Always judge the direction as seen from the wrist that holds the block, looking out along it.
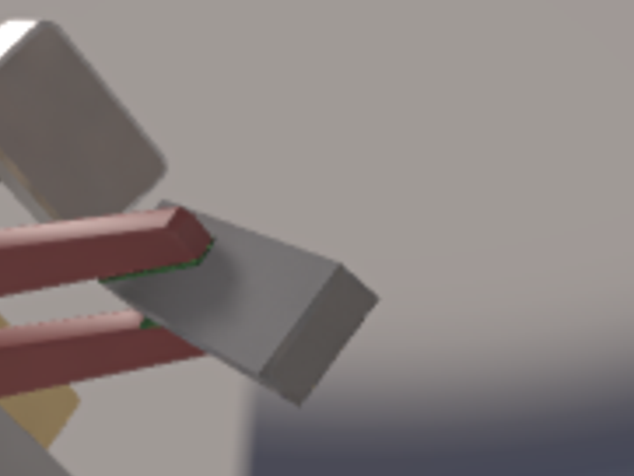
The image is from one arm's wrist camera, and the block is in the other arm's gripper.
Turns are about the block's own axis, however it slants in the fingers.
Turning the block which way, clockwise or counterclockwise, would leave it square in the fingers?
counterclockwise
